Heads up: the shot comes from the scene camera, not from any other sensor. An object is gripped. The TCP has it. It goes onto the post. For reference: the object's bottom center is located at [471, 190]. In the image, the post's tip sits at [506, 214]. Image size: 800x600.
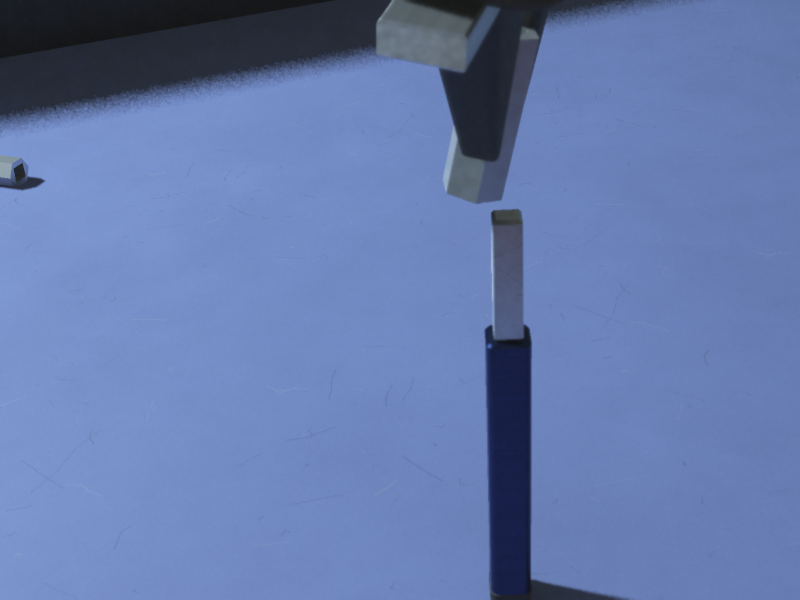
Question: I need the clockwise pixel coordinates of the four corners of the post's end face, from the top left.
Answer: [493, 209], [518, 208], [520, 219], [494, 220]
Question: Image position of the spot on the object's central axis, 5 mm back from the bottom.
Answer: [476, 168]
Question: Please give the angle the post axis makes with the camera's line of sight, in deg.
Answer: 63
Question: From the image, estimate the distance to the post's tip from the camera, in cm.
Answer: 24.1 cm
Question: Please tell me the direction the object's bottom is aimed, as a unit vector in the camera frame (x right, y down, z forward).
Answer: [-0.17, 0.86, 0.49]
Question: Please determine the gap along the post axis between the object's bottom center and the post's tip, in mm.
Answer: 5
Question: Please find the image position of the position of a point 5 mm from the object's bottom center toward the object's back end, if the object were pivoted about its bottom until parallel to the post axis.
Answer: [471, 168]
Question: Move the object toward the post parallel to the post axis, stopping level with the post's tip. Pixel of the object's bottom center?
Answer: [472, 212]
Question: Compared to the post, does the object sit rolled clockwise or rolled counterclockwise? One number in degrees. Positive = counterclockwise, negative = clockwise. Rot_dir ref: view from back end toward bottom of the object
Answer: -25
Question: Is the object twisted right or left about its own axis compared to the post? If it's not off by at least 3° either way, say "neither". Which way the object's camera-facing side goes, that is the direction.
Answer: Left
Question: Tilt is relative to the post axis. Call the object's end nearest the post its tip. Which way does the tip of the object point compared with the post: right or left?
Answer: Left
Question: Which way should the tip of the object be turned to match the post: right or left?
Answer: Right
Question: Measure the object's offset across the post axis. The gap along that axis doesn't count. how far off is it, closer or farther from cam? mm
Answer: farther, 1 mm
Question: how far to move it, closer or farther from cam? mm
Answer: closer, 1 mm
